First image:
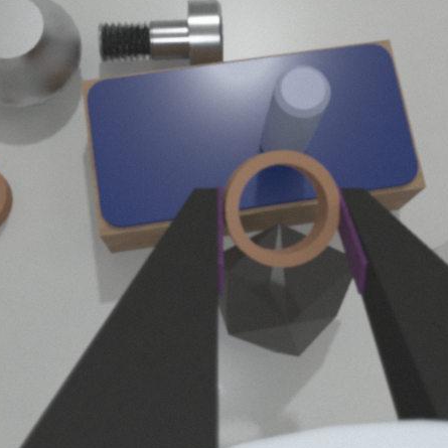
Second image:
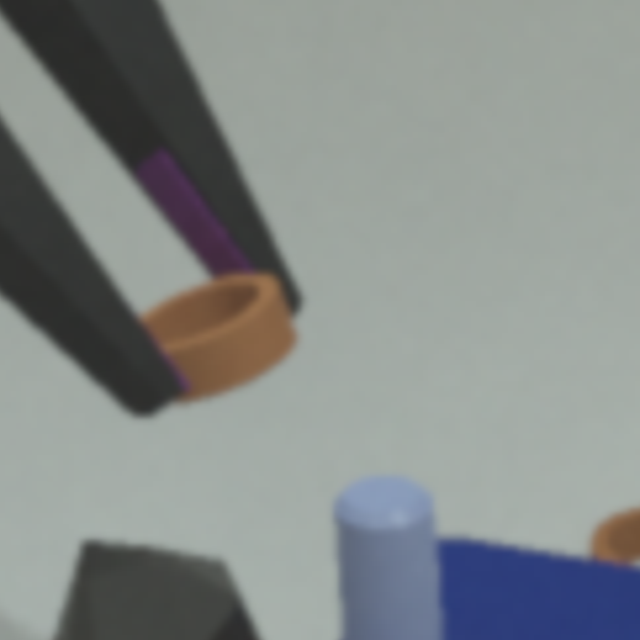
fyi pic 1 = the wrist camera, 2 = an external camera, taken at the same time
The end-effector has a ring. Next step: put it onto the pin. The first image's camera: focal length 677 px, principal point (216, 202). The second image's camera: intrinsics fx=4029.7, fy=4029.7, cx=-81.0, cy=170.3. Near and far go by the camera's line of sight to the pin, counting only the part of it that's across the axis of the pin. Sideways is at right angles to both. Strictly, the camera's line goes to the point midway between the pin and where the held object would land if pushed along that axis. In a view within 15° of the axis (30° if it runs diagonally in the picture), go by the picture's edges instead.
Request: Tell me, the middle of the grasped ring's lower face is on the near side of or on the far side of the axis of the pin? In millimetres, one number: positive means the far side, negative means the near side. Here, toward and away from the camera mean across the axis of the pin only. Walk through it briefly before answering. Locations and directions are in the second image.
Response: The second image: bottom at (219, 365), pin at (383, 493)
The first image: bottom at (275, 206), pin at (303, 88)
Let g be the gap along the axis, d the offset away from the second image's camera, and s the offset to the right in the second image
s ≈ -25.6 mm
In the second image it looks 23.2 mm out along the axis: 0.88 g + 0.48 d + 0.01 s = 23.2
In the first image it looks -30.7 mm out along the axis: 0.44 g - 0.74 d + 0.52 s = -30.7
Solving: g = 10.4 mm, d = 29.7 mm
Answer: +29.7
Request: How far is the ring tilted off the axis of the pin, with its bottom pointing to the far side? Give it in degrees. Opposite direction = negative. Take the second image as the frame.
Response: -6
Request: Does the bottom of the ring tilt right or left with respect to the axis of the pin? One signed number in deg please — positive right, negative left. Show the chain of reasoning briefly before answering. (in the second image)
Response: Bottom at (219, 365)
10 mm back along its center line: (198, 313)
If it were straight, that would be at (215, 313)
The difference has a component of 16.9 px left
At about 5.91 px/mm, that's 16.9 / 5.91 = 2.9 mm
Its top leans asin(2.9 / 10) = 17° that way, so its bottom points right
Answer: +17
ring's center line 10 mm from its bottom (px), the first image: (283, 208)
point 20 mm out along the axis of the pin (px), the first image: (315, 56)
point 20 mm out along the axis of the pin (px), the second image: (376, 385)
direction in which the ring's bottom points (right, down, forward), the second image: [0.37, 0.89, 0.26]
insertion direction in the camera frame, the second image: [0.10, 0.91, 0.40]
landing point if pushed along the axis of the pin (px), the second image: (223, 419)
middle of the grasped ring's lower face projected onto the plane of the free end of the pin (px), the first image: (271, 216)
